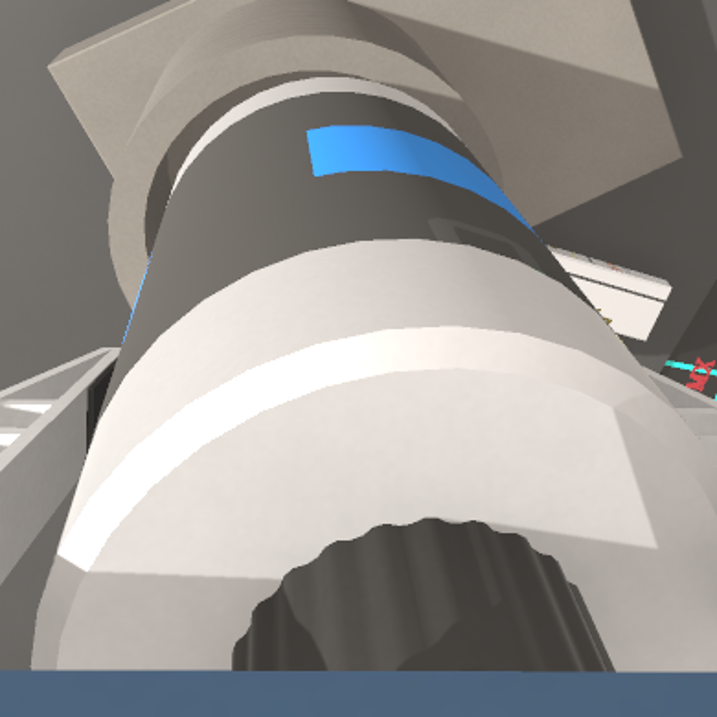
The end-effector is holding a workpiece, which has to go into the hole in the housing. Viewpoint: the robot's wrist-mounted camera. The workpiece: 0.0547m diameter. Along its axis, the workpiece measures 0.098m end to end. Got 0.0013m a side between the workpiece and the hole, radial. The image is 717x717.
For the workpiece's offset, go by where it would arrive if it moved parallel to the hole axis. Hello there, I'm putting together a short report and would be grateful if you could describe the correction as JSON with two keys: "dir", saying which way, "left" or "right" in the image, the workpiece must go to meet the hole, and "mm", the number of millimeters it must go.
{"dir": "left", "mm": 2.7}
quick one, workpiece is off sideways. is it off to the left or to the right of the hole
to the right
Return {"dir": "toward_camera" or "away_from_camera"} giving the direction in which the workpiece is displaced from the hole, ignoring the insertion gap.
{"dir": "toward_camera"}
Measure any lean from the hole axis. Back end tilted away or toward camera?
toward
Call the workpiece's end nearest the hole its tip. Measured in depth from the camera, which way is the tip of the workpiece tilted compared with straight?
Away from the camera
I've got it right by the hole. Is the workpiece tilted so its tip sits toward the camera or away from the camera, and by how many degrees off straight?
Tip away from the camera, 3°
